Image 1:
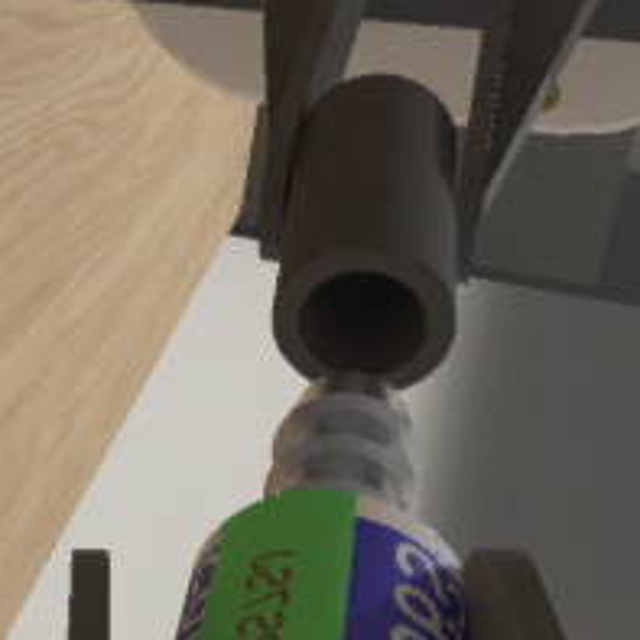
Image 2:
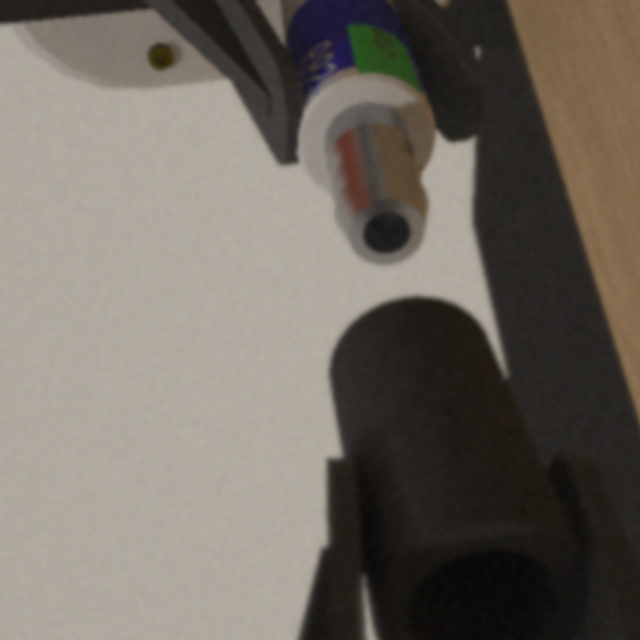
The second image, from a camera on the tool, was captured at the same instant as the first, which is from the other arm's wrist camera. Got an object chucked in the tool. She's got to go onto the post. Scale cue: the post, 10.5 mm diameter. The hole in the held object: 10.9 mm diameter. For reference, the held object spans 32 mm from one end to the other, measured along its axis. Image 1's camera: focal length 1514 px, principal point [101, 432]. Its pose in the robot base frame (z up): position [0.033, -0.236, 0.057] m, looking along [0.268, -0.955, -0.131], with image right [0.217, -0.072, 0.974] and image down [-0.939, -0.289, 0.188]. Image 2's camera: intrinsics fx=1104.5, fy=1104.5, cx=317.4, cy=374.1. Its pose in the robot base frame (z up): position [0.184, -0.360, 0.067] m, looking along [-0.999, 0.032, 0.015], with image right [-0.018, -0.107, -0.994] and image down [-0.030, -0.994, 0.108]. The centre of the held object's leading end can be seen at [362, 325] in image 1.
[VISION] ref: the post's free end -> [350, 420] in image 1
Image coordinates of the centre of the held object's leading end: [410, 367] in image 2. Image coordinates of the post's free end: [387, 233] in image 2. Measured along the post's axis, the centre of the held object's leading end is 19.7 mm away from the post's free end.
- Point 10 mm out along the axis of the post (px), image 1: [358, 353]
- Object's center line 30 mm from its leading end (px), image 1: [376, 154]
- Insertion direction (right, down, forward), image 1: [-0.20, 0.53, -0.83]
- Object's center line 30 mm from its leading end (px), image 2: [477, 589]
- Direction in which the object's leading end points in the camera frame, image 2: [-0.09, -0.53, 0.84]
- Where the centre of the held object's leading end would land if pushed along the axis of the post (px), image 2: [386, 254]
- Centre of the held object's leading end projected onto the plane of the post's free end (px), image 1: [347, 450]

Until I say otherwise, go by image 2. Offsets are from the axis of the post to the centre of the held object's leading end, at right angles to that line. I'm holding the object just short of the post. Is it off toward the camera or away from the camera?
It's off away from the camera.

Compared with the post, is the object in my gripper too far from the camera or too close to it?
It's too far from the camera.

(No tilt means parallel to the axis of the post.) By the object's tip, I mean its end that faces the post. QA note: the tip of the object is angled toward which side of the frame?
Left

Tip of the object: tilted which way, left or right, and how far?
2° to the left

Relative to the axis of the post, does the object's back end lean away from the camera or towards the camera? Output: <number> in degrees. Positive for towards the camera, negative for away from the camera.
6

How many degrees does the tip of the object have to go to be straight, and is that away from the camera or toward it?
6°, toward the camera
